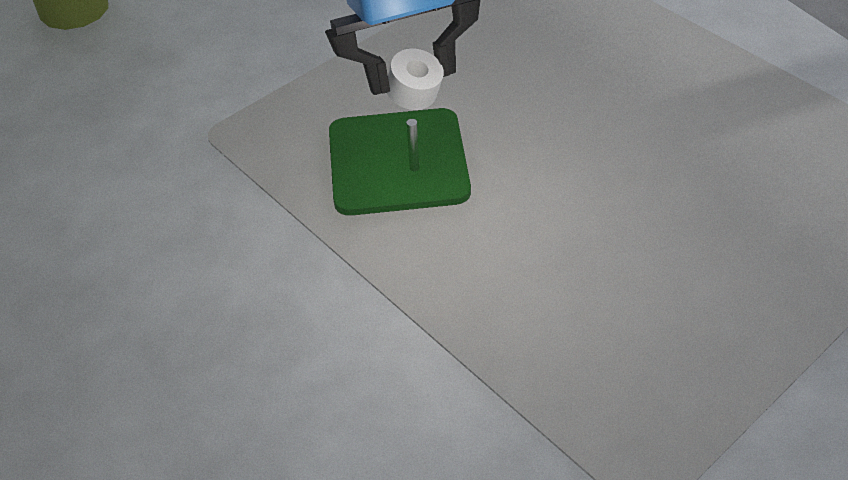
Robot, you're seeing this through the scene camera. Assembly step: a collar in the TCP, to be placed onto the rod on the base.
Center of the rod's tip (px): (411, 122)
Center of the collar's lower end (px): (411, 89)
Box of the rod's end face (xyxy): [406, 118, 417, 125]
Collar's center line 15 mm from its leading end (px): (415, 74)
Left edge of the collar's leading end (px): (385, 87)
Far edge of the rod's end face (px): (411, 118)
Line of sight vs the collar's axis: 43 deg
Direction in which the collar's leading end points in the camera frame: [-0.21, 0.53, 0.82]
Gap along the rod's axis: 2.9 cm
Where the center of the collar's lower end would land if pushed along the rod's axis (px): (412, 121)
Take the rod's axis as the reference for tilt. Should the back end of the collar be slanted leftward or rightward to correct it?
It should be slanted leftward.
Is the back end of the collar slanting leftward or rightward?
It slants rightward.
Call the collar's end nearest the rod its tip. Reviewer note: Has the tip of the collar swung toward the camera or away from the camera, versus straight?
The tip has swung 9° away from the camera.
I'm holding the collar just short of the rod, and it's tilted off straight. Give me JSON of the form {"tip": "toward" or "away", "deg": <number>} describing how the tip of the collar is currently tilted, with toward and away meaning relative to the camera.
{"tip": "away", "deg": 9}
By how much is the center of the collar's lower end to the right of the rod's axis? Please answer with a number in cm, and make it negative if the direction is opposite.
0.1
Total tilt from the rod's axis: 16 deg
